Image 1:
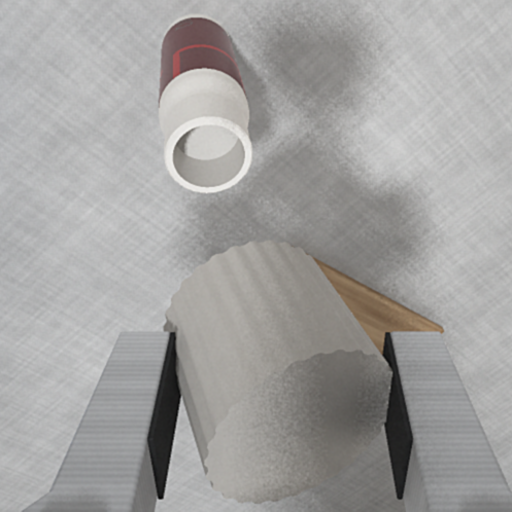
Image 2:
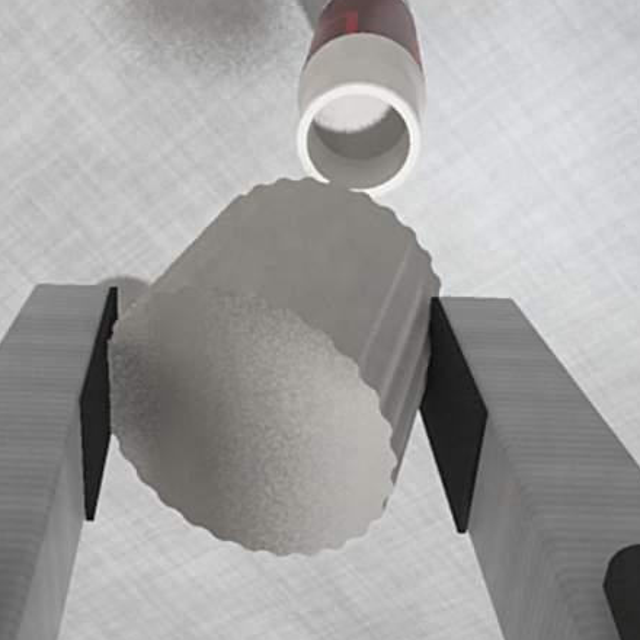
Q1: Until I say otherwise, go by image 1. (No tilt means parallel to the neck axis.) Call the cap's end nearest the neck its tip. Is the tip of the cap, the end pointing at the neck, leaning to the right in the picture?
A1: No
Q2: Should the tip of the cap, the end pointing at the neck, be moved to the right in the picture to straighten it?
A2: Yes
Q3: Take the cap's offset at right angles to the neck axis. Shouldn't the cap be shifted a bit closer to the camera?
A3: Yes
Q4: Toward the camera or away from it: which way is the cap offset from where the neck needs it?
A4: Away
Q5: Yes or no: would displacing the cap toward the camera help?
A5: Yes
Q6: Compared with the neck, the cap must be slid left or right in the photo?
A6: Left
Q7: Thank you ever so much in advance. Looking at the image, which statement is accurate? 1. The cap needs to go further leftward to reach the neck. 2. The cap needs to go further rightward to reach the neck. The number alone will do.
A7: 1
